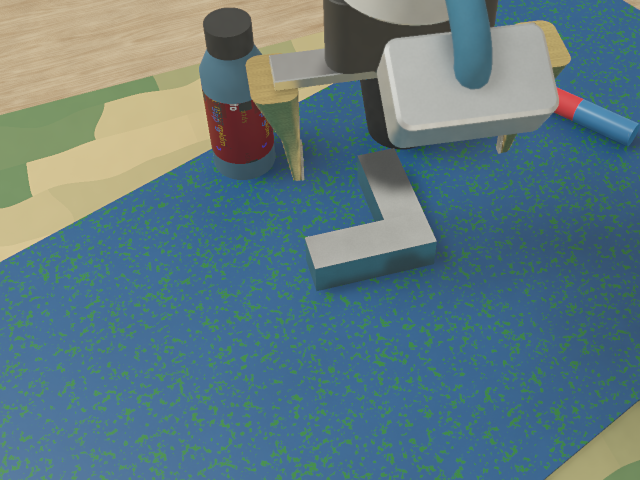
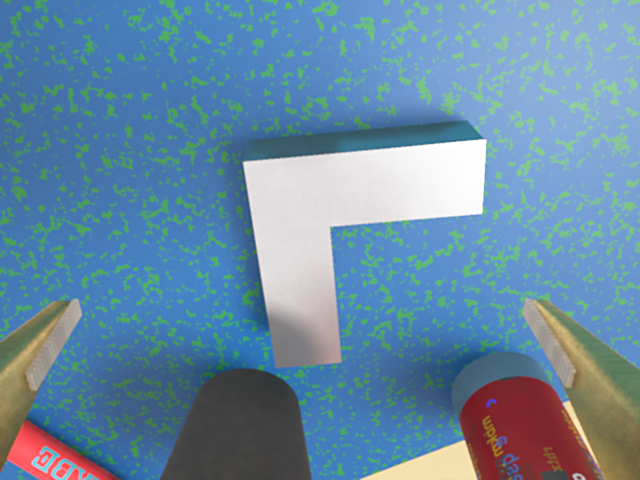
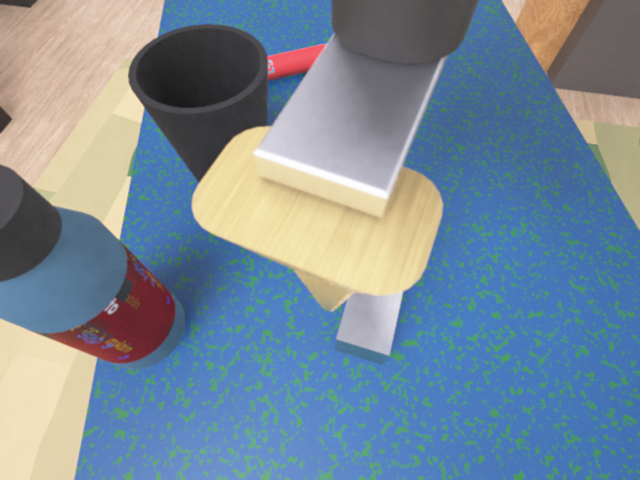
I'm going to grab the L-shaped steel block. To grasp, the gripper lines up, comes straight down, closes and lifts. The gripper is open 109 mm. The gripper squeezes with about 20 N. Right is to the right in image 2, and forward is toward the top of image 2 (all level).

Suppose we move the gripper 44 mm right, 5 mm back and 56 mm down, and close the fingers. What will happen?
A finger hits the L-shaped steel block on the way in.

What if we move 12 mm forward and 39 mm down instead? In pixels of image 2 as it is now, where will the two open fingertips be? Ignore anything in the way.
(118, 197) and (485, 198)
